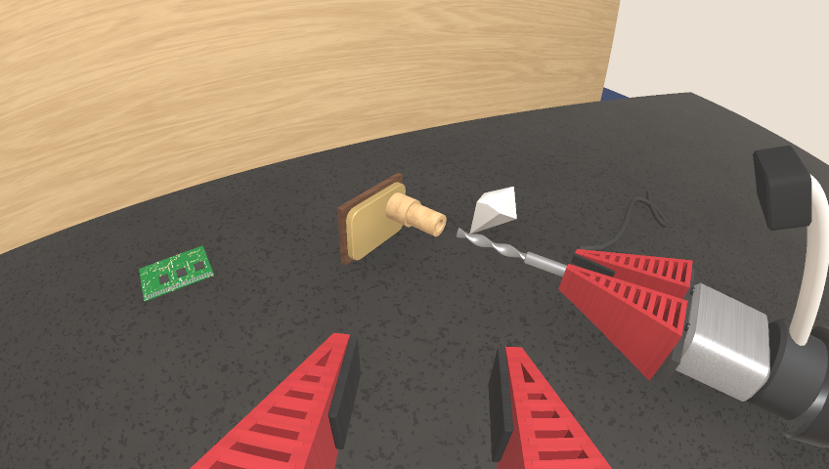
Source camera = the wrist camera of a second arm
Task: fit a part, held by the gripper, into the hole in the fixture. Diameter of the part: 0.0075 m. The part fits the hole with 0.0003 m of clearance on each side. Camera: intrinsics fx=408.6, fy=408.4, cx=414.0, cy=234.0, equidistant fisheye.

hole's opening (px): [439, 225]
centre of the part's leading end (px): [458, 232]
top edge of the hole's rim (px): [442, 220]
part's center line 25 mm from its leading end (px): [493, 245]
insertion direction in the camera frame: [-0.81, -0.38, 0.45]
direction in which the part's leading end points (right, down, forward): [-0.87, -0.32, 0.38]
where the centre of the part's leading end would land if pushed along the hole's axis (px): [440, 224]
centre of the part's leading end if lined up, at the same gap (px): [457, 233]
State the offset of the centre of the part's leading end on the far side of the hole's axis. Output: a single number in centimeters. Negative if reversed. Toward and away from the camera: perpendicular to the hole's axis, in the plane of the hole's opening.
+0.03
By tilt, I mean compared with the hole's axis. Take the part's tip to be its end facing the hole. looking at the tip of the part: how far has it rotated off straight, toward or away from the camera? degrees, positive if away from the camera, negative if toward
-5°
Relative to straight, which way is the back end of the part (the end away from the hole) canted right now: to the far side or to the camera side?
Far side
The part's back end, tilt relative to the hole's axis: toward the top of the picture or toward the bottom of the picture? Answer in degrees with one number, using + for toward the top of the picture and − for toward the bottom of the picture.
+4
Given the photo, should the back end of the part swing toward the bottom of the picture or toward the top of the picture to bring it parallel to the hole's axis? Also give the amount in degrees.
4° down
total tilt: 6°
